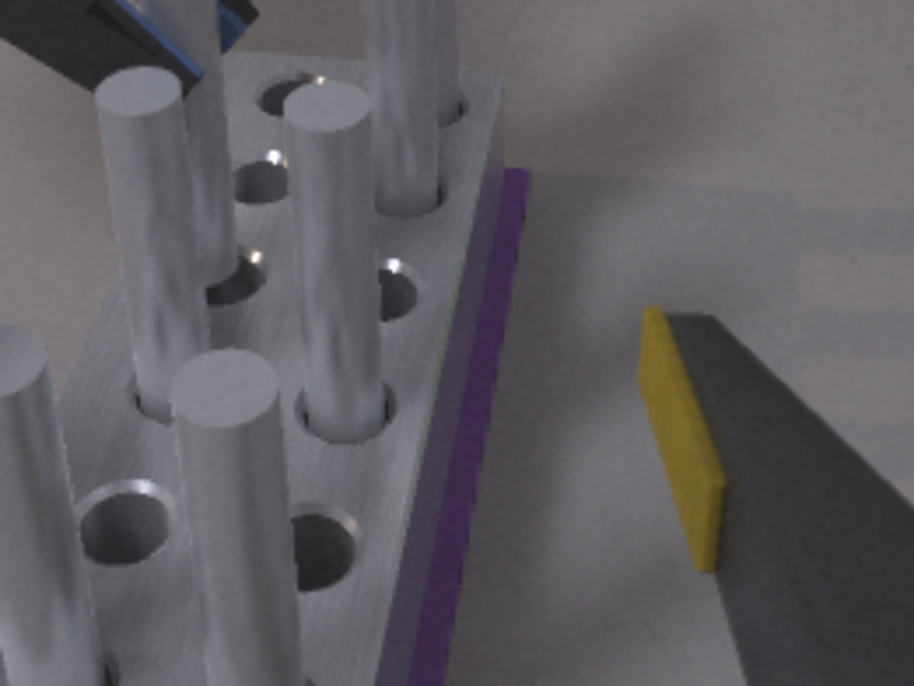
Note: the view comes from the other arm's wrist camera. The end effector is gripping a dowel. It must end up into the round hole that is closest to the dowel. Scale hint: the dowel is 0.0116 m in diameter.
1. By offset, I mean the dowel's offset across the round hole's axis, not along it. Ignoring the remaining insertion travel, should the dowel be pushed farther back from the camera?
Yes.
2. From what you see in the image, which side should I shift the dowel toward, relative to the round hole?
The right
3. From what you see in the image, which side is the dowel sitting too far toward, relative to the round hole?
The left
